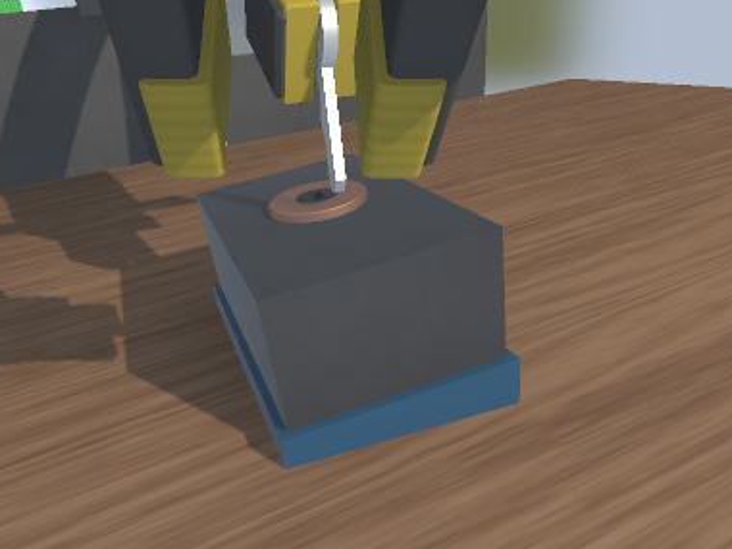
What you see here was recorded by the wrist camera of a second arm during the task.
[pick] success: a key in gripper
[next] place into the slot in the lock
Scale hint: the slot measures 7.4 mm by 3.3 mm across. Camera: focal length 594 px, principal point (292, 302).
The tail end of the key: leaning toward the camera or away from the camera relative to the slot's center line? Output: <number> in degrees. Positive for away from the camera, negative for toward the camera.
16.4
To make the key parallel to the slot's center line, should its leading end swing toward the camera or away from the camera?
Away
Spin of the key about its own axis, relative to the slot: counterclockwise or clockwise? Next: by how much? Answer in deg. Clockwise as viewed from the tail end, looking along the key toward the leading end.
Unclear from this view: probably between 20.0° clockwise and 15.0° counterclockwise. I'd look again from closer, or from another side.
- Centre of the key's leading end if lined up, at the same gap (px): (314, 180)
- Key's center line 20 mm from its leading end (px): (329, 115)
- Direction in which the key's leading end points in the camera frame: [0.14, 0.97, 0.19]
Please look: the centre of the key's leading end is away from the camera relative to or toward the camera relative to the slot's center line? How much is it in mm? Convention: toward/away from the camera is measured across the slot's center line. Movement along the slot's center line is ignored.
15.6 mm toward
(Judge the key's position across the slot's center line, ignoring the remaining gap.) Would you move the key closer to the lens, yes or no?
No
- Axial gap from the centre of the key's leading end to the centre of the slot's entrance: 4.8 mm
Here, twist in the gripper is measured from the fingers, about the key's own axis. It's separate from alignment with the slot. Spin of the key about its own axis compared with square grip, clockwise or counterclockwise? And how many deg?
Hard to tell from this view: somewhere between 19.0° clockwise and 16.0° counterclockwise. I'd look again from closer, or from another side.
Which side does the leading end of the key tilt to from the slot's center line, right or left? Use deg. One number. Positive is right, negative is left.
-2.3
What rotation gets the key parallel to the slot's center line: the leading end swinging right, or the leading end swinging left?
Right
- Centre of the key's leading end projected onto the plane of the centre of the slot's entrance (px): (341, 208)
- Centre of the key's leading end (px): (338, 191)
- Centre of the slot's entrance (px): (316, 195)
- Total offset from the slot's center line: 16.8 mm
